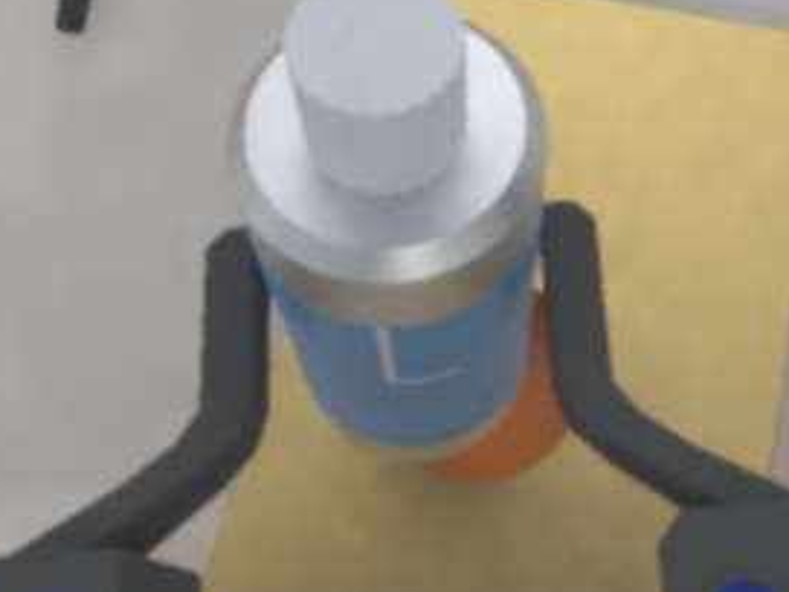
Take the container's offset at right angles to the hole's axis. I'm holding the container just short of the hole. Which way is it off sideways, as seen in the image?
Left.
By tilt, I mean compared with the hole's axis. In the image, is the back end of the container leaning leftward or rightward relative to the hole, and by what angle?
Rightward, 4°
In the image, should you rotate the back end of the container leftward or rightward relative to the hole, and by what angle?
Leftward, 4°
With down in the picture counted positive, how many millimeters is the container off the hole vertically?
3.4 mm
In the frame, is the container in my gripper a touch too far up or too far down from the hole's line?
down
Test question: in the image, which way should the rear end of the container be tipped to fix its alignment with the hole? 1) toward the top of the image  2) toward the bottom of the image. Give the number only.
2
